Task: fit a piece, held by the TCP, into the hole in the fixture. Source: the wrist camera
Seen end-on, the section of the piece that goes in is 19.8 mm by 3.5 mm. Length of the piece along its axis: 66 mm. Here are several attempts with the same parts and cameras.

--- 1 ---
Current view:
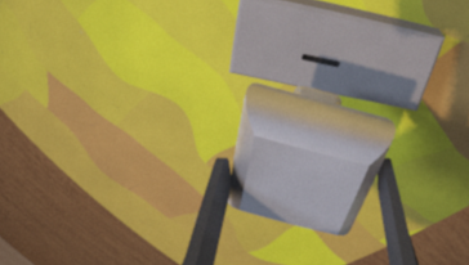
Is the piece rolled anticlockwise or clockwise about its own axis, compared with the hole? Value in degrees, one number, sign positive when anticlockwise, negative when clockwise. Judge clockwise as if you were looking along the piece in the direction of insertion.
-1.8

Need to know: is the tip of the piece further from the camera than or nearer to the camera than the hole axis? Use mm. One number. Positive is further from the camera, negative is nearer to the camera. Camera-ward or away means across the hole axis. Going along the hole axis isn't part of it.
4

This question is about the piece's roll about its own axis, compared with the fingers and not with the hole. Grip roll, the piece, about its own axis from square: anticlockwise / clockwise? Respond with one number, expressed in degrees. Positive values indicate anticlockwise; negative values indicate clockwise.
-14.4
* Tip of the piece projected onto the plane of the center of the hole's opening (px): (319, 67)

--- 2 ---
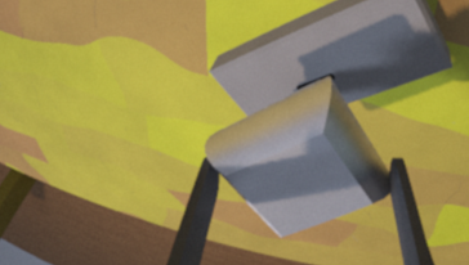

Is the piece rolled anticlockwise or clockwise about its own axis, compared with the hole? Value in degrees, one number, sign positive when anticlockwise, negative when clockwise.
-0.8

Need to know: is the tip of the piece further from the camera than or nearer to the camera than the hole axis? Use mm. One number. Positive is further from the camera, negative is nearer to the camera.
3

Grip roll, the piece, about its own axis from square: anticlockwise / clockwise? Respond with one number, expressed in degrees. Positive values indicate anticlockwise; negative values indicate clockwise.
29.5
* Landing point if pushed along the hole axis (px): (306, 86)

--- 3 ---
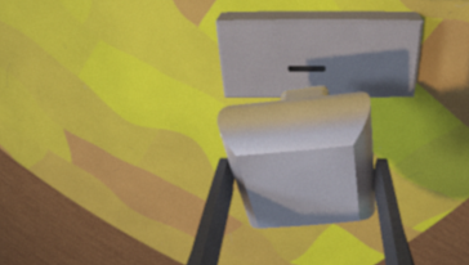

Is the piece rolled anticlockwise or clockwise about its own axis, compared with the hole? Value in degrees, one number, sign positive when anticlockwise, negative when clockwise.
6.9

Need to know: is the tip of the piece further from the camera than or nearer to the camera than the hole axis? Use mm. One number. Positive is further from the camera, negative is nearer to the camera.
-3

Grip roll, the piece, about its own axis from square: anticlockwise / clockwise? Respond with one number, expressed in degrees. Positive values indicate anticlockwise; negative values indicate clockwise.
6.9
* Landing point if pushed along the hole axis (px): (307, 63)
